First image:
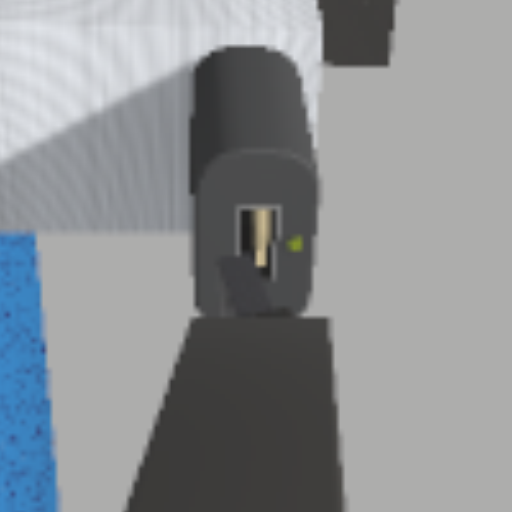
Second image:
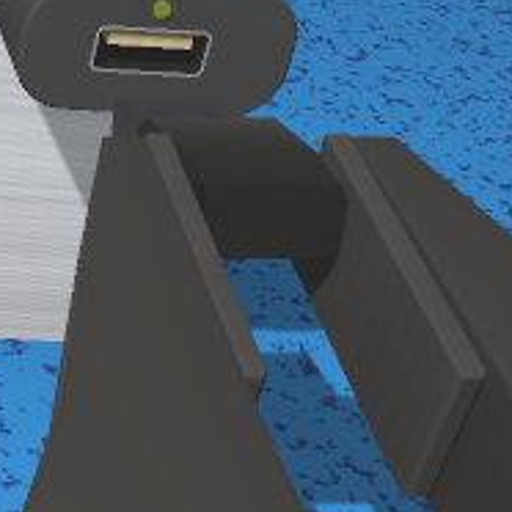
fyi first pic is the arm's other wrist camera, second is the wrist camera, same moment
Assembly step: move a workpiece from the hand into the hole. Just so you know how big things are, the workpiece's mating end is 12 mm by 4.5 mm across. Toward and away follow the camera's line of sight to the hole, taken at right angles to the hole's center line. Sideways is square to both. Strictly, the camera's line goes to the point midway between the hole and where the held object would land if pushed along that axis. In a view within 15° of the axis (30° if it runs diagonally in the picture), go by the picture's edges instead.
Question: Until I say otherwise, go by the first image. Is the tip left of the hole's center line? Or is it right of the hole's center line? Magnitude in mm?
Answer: left, 3.2 mm

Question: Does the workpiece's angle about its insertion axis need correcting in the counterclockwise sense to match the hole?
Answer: No.

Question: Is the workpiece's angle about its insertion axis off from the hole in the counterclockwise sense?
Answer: Yes.

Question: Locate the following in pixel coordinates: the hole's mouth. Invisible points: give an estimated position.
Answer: (256, 242)

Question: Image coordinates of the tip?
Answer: (235, 289)

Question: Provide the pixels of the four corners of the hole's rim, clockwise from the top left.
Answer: (239, 205), (277, 205), (272, 278), (236, 278)

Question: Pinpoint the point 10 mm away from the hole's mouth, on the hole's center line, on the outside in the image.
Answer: (261, 290)

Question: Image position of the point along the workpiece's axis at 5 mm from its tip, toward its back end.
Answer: (245, 315)

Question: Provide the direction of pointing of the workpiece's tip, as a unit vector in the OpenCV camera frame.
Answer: [-0.35, -0.62, 0.71]

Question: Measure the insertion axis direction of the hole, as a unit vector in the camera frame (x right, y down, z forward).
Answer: [-0.16, -0.63, 0.76]

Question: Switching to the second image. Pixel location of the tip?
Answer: (166, 117)

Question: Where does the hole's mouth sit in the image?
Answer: (150, 51)

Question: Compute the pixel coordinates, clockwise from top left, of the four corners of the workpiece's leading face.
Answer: (113, 98), (223, 97), (218, 136), (110, 137)

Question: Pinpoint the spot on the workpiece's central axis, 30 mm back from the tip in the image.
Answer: (271, 220)

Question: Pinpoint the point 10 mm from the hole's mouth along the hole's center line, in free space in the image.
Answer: (174, 92)

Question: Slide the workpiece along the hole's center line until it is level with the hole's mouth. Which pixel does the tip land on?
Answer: (143, 76)

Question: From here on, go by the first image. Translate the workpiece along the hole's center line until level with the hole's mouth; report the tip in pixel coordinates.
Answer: (232, 242)
